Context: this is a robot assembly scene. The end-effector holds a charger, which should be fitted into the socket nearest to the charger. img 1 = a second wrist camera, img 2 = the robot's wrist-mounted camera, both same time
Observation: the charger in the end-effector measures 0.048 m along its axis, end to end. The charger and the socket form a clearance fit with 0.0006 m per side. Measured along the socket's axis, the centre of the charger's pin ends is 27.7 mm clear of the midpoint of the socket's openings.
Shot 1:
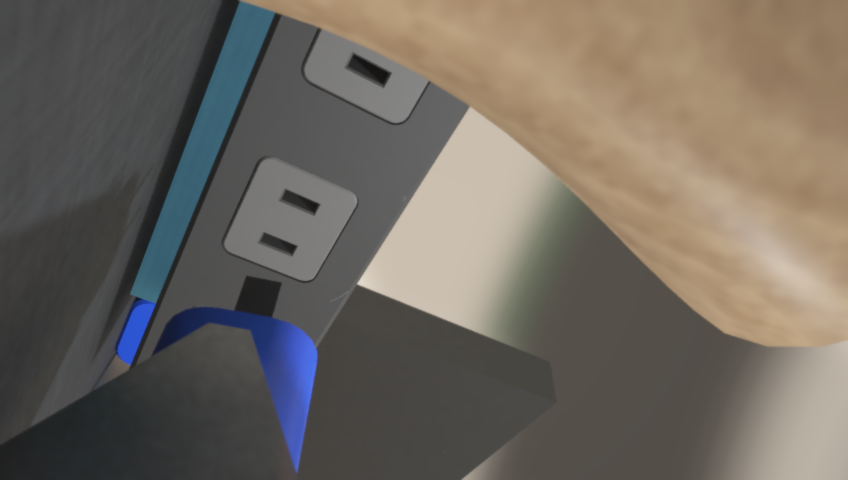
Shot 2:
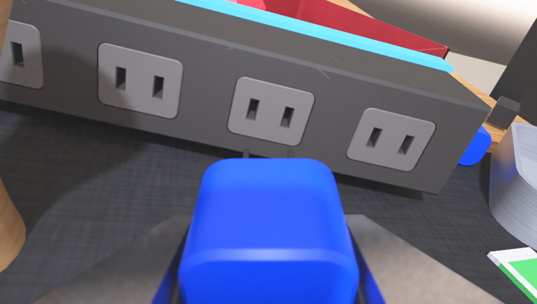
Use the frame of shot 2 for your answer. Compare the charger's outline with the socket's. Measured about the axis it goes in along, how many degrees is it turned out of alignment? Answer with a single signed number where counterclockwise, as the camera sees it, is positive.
+14 degrees

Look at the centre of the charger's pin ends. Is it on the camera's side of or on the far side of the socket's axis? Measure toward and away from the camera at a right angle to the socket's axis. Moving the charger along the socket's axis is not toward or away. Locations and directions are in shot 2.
far side

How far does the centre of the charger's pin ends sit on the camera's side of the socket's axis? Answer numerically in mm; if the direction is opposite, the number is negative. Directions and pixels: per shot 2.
-1

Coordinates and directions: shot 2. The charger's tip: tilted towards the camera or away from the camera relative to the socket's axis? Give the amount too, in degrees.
towards, 1°

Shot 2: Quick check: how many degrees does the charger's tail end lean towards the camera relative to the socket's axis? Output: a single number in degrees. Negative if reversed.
-1

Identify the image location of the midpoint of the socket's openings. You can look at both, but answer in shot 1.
(288, 223)

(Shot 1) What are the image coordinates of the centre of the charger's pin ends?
(260, 306)

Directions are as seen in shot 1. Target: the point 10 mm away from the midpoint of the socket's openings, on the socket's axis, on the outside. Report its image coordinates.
(280, 250)

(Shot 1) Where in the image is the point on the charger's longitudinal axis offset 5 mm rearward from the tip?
(254, 325)

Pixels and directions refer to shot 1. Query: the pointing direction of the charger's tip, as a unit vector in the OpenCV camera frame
[-0.01, -0.59, 0.81]

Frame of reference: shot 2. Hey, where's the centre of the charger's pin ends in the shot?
(268, 157)

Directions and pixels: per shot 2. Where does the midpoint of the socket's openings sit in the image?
(270, 113)

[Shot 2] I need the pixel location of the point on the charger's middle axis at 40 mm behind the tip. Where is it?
(268, 266)

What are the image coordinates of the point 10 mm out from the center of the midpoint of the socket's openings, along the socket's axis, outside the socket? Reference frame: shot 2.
(269, 126)

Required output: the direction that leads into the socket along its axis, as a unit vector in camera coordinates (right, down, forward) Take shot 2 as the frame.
[0.01, -0.52, 0.85]

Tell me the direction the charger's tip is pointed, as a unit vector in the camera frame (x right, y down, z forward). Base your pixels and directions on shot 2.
[0.00, -0.53, 0.85]

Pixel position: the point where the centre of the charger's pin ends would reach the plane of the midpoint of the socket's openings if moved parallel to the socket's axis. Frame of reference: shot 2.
(269, 116)

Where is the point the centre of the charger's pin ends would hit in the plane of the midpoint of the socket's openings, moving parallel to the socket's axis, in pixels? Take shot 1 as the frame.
(284, 222)
